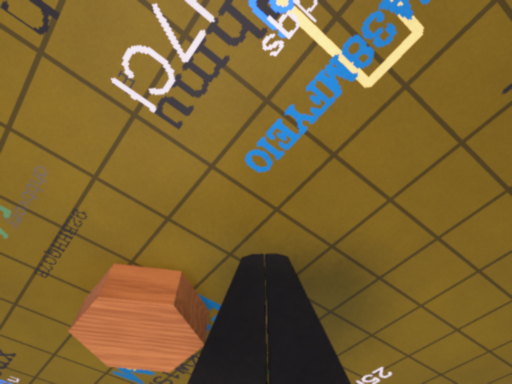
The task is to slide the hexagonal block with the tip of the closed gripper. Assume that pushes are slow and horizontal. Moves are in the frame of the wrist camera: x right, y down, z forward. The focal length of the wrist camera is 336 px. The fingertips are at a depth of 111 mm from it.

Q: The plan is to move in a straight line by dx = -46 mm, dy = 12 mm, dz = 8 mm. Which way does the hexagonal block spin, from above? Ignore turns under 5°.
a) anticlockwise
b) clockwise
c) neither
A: a

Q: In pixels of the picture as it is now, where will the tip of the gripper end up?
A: (135, 287)

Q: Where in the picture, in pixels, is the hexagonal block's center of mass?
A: (143, 320)
